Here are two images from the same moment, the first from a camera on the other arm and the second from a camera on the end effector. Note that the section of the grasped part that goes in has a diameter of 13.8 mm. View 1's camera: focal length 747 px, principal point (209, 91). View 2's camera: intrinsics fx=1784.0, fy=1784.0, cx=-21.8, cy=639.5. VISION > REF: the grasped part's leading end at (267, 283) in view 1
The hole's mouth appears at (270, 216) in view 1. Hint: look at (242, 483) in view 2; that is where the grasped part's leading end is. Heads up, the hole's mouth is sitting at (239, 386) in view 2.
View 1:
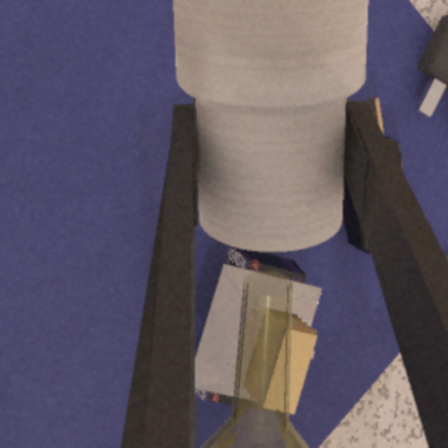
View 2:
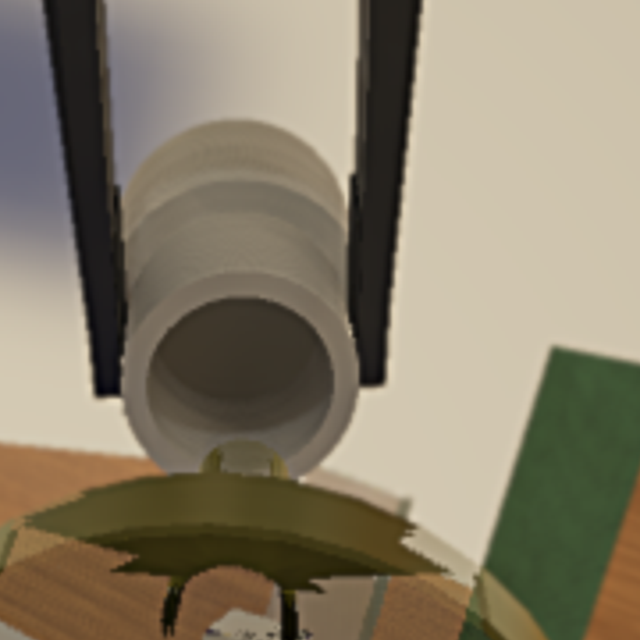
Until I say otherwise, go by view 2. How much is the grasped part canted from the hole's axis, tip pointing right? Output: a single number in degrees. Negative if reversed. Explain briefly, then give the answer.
Tip at (242, 483)
30 mm back along its center line: (232, 589)
If it were straight, that would be at (249, 597)
The difference has a component of 15.9 px left
At about 9.66 px/mm, that's 15.9 / 9.66 = 1.6 mm
Its back end leans asin(1.6 / 30) = 3° that way, so its tip points right
So: 3

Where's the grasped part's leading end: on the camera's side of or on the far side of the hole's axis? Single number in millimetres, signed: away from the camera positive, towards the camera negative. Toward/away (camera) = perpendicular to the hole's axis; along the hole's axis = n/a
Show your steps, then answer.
View 2: tip at (242, 483), hole at (239, 386)
View 1: tip at (267, 283), hole at (270, 216)
Let g be the gap along the axis, d the offset away from view 2's camera, and s the offset to the right in view 2
s ≈ -0.2 mm
In view 2 it looks 11.4 mm out along the axis: 0.35 g + 0.94 d = 11.4
In view 1 it looks 15.1 mm out along the axis: 0.89 g - 0.45 d - 0.03 s = 15.1
Solving: g = 19.4 mm, d = 4.9 mm
So: 4.9

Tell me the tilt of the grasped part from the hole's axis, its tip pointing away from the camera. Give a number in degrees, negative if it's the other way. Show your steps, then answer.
If it were straight, the grasped part would be seen about 23° from end-on
It's seen about 22° from end-on
Its back end leans 23 - 22 = 1° towards the camera, so its tip points away from the camera
So: 1
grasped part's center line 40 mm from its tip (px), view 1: (259, 430)
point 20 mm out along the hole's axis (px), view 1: (270, 297)
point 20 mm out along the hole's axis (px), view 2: (242, 446)
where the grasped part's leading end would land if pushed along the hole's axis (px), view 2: (239, 423)
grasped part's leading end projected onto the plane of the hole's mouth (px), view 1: (267, 205)

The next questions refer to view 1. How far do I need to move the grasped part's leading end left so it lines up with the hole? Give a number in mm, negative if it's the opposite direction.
-0.5
